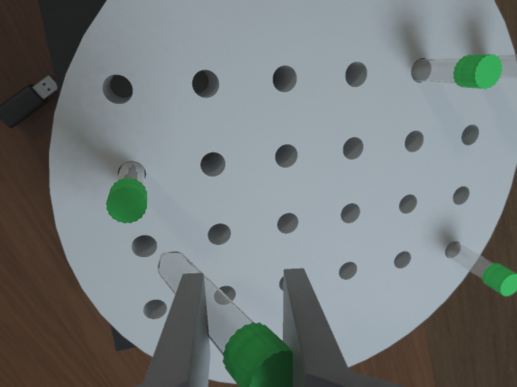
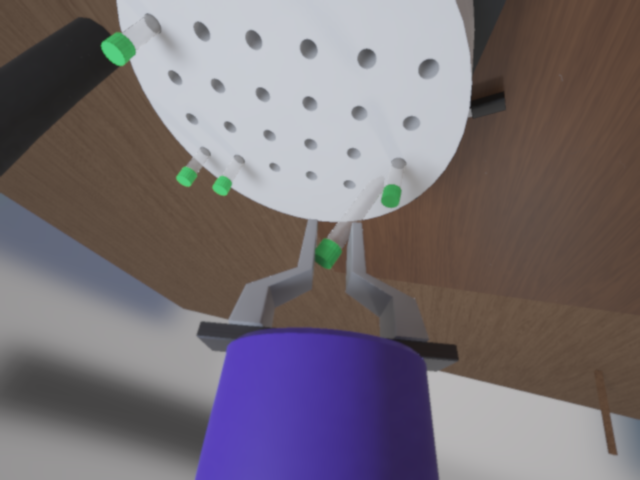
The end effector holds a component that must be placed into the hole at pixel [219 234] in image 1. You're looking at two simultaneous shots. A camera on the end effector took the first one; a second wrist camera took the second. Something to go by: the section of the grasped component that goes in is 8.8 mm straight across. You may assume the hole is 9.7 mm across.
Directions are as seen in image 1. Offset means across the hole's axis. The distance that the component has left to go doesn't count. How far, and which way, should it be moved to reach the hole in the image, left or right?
20 mm right
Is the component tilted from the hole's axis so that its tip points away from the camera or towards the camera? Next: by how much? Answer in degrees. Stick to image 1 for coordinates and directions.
away, 0.9 degrees
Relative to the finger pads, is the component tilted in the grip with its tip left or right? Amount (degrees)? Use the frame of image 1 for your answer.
left, 29.0 degrees
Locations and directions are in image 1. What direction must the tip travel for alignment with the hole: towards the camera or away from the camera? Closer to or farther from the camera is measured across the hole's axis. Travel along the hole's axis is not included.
away
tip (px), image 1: [163, 255]
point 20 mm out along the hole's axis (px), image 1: [228, 257]
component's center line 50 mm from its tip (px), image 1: [246, 347]
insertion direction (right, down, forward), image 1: [-0.27, -0.32, 0.91]
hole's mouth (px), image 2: [359, 113]
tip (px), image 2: [382, 177]
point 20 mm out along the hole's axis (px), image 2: [351, 135]
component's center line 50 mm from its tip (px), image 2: [332, 245]
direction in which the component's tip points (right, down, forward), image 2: [0.56, -0.73, 0.40]
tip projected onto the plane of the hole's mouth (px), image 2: [392, 138]
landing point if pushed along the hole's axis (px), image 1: [160, 215]
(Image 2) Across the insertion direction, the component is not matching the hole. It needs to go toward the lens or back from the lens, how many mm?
Toward the lens, 10 mm.
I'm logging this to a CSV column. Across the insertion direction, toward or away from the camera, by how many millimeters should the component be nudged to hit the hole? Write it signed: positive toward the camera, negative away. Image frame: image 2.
10
